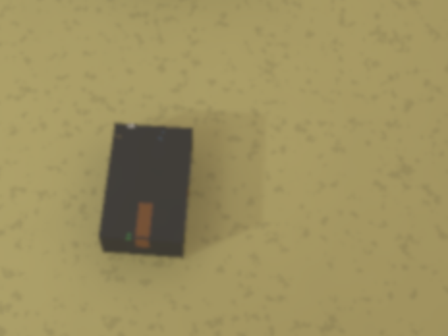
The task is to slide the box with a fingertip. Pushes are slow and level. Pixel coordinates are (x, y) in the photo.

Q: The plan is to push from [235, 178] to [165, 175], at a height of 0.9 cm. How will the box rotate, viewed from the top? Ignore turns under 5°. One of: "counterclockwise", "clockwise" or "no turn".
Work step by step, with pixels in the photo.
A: In the photo, it goes mostly left.
The center of mass is at [148, 189].
The push's line passes above the center of mass.
Pushing left, above the center of mass, turns it counterclockwise.
Answer: counterclockwise
